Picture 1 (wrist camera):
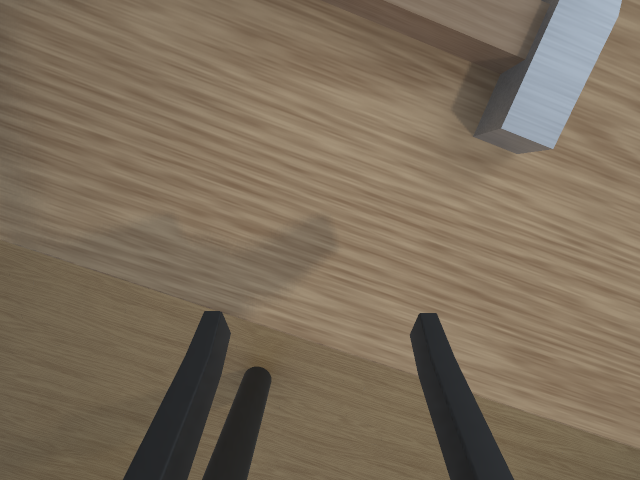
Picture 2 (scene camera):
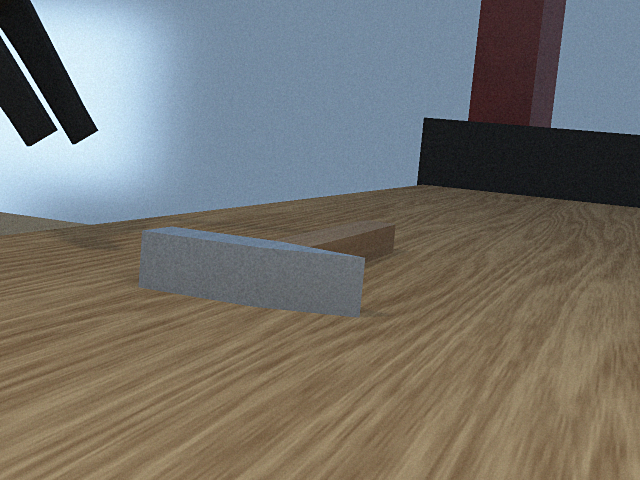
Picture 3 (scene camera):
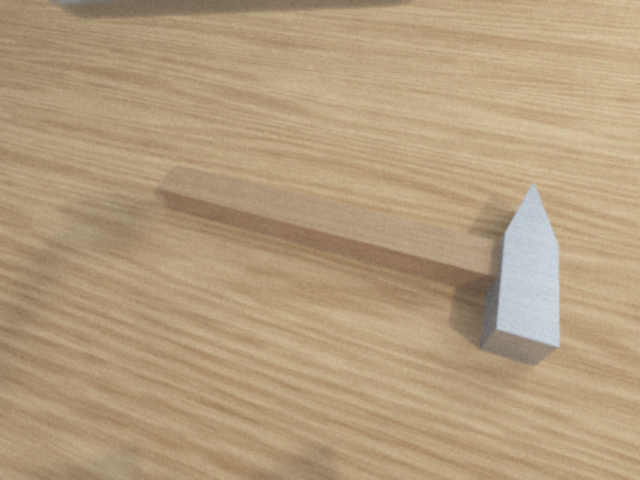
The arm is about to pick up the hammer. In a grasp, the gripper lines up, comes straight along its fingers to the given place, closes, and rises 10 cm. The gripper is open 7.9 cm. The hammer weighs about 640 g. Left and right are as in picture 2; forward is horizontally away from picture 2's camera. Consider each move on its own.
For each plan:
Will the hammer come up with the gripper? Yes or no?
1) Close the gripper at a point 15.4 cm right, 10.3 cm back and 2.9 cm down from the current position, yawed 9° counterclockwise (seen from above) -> No
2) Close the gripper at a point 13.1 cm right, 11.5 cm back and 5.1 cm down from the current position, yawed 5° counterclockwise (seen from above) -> No
